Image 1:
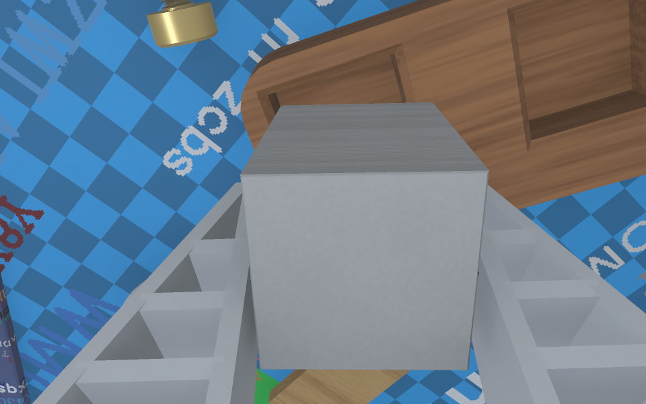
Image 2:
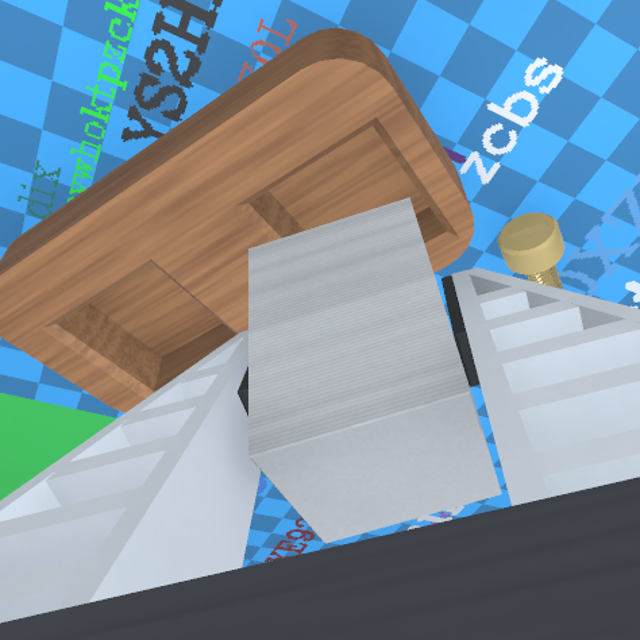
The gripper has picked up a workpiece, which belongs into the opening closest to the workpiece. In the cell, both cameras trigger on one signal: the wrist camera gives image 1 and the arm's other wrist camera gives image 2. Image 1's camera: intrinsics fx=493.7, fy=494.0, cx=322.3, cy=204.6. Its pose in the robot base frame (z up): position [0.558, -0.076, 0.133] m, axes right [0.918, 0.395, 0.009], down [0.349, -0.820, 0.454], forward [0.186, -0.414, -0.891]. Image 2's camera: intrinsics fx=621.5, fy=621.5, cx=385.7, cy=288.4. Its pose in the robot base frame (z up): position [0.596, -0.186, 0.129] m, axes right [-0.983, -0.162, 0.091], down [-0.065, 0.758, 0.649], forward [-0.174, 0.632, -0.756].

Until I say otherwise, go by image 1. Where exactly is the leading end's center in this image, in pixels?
(356, 174)
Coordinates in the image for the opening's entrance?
(349, 137)
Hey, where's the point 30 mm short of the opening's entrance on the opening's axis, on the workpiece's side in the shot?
(358, 189)
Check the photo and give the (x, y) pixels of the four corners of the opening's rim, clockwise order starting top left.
(266, 97), (395, 54), (425, 174), (309, 209)
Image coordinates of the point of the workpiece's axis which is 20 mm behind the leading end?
(358, 213)
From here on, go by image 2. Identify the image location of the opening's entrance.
(351, 222)
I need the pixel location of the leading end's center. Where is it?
(353, 280)
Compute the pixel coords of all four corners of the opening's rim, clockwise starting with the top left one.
(248, 208), (373, 130), (448, 236), (333, 298)
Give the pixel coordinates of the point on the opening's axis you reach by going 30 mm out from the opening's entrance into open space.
(359, 316)
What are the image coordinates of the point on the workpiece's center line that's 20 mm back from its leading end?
(367, 360)
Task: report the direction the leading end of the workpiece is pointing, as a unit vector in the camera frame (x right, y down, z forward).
[-0.16, -0.69, 0.71]
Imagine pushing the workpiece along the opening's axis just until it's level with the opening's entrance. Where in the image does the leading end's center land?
(348, 219)
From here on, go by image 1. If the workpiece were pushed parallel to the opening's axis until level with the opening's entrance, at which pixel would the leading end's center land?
(350, 141)
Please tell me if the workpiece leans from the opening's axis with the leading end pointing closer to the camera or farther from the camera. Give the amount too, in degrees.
5 degrees farther
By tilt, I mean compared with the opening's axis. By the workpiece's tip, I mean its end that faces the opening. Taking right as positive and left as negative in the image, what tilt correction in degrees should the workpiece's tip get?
-2°
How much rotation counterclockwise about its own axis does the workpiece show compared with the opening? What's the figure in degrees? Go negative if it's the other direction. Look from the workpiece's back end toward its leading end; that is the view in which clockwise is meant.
-16
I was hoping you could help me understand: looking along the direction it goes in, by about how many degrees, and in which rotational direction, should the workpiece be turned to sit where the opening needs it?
16° counterclockwise
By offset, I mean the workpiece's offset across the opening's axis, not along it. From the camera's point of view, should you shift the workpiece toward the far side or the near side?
The near side
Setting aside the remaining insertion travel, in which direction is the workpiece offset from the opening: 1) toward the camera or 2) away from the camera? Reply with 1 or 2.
2
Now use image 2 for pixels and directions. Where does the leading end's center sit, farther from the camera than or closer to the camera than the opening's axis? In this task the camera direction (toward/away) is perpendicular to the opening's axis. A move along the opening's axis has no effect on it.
Closer
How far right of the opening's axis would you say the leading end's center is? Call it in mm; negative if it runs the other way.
-1
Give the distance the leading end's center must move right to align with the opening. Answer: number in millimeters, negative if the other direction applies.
1
